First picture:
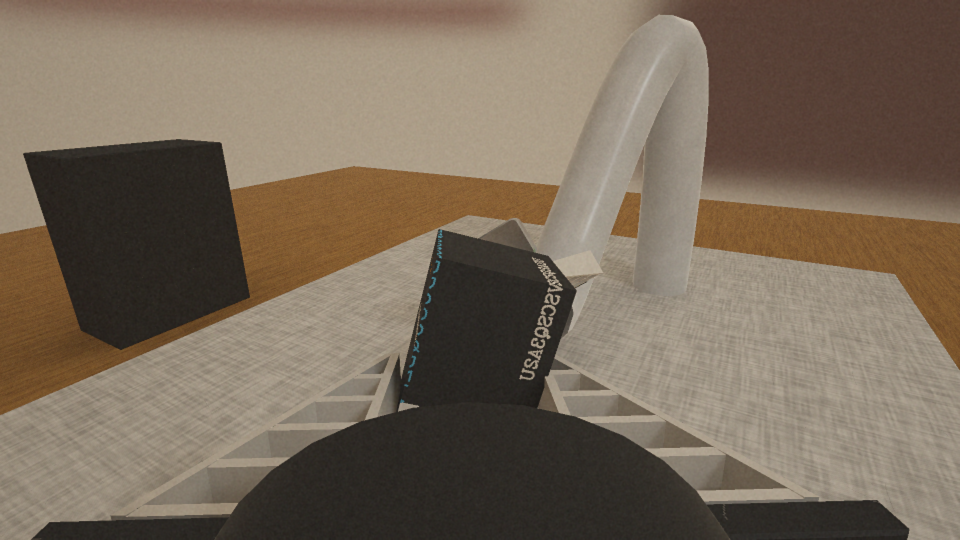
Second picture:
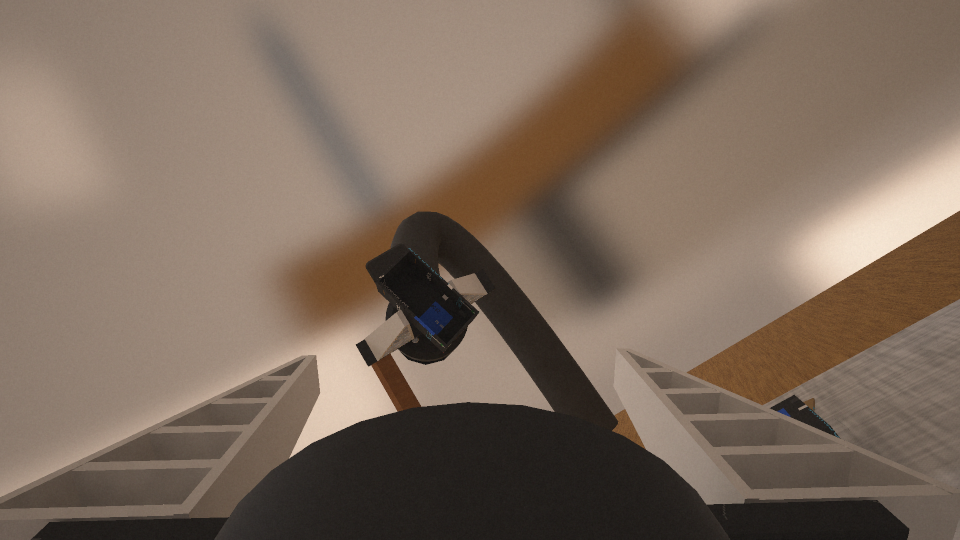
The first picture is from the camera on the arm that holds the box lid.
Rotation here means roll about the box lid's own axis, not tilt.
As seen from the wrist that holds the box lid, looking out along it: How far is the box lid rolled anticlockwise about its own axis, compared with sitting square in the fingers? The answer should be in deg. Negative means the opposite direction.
-16
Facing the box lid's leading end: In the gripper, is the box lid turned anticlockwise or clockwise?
anticlockwise
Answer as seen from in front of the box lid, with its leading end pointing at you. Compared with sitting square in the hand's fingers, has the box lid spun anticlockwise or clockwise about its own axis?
anticlockwise
